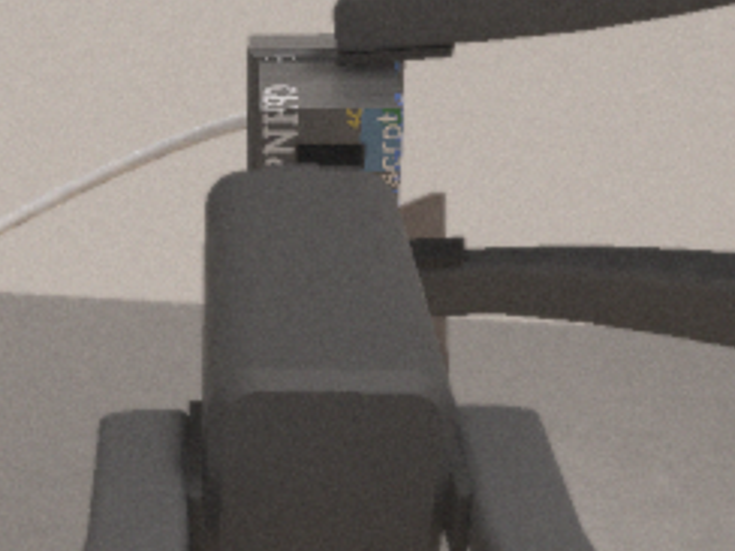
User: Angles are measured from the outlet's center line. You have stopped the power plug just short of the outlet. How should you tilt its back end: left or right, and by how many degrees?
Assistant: Left, 3°

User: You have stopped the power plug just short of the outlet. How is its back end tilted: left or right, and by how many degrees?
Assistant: Right, 3°

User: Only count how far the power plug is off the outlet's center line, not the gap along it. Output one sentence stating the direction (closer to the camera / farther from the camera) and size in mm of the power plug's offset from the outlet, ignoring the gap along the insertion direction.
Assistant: The power plug is 3 mm closer to the camera.

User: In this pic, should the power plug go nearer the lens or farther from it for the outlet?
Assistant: Farther

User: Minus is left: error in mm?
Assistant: -5 mm

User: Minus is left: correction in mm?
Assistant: 5 mm
